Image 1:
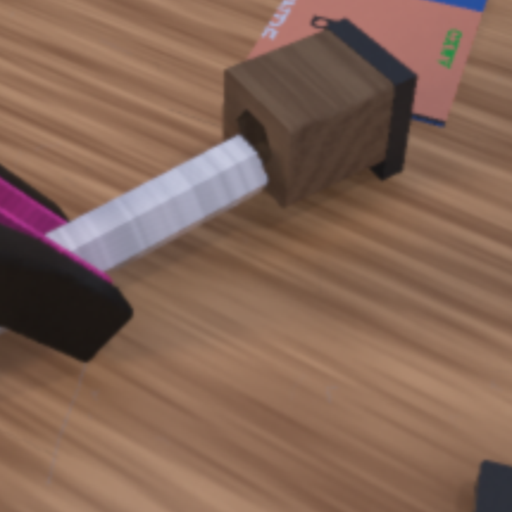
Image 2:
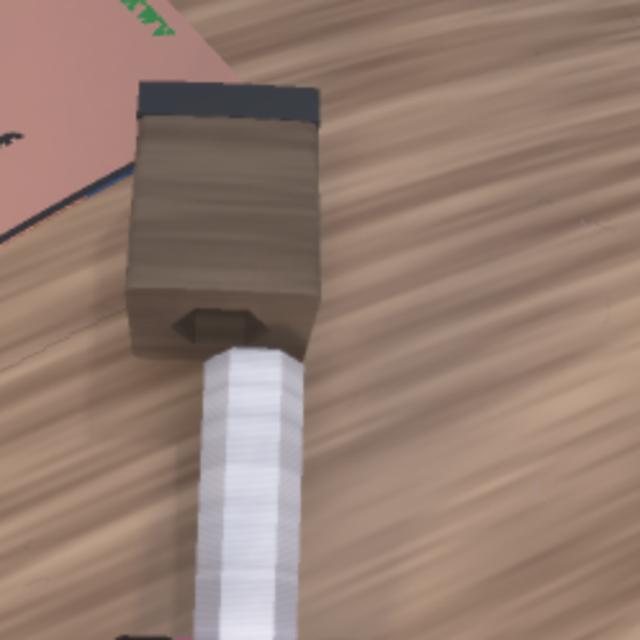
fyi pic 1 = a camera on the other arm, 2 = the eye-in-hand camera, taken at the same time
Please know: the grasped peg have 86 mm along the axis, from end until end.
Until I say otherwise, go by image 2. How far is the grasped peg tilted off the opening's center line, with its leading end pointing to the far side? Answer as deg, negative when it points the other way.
-6
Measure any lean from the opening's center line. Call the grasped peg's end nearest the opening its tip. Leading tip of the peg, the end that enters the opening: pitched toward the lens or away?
Toward the lens
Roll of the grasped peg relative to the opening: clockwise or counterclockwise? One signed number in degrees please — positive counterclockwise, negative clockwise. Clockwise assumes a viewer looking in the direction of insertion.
+2
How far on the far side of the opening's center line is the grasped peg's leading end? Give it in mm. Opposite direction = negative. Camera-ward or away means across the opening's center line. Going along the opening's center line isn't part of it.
+1.6
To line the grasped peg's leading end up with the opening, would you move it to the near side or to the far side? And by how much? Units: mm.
Near side, 1.6 mm
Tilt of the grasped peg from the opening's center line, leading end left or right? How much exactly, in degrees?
Right, 1°
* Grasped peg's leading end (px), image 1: (251, 162)
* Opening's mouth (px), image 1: (254, 138)
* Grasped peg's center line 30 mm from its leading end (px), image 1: (127, 228)
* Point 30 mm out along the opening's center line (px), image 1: (131, 191)
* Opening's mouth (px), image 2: (220, 328)
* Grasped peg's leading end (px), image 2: (254, 360)
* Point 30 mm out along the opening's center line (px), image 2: (214, 541)
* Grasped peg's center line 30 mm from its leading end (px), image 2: (247, 578)
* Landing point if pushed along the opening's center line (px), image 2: (255, 334)
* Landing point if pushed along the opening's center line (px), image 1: (266, 155)
